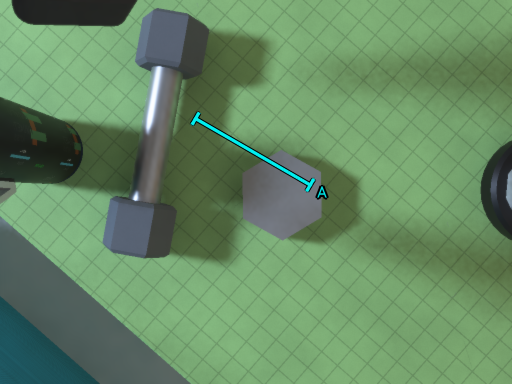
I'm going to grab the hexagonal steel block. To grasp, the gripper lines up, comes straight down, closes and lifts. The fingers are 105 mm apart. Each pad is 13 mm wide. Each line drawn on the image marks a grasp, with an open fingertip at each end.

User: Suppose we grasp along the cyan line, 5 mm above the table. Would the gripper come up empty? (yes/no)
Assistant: yes
